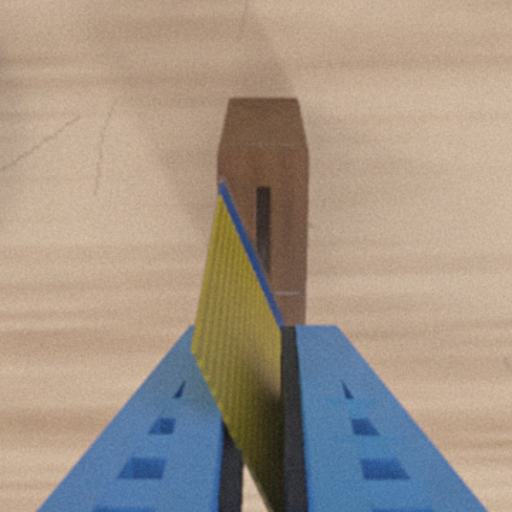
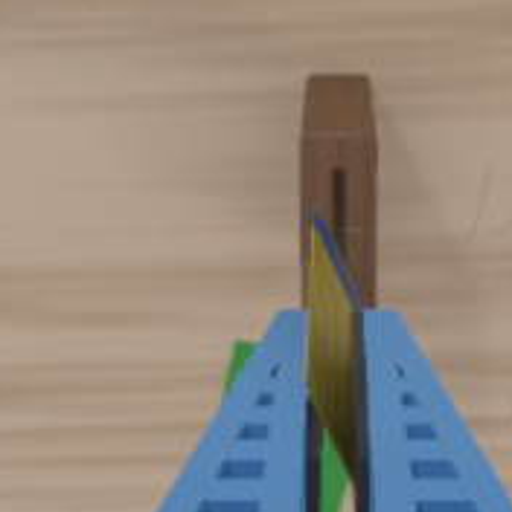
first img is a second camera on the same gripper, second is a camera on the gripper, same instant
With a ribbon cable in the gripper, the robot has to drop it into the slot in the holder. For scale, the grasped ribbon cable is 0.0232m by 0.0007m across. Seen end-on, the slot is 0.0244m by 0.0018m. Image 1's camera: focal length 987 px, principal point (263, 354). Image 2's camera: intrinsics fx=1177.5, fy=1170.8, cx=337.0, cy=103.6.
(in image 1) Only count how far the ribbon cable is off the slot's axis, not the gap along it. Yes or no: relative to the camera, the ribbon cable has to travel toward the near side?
No

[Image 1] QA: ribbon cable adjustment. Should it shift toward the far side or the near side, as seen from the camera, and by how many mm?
Far side, 3.3 mm

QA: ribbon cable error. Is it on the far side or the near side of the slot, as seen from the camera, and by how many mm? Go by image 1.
Near side, 3.3 mm

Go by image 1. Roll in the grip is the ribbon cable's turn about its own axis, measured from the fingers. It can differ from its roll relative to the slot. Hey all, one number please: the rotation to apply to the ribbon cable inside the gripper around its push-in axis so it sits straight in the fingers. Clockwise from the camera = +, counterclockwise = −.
22.4°

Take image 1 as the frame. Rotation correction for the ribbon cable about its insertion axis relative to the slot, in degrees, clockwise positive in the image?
+22.4

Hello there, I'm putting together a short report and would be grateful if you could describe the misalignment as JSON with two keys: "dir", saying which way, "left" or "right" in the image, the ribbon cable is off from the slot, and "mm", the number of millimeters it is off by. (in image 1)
{"dir": "left", "mm": 0.9}

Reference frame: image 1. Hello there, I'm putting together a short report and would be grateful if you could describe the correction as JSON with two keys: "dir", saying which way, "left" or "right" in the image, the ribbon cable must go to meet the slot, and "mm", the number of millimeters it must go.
{"dir": "right", "mm": 0.9}
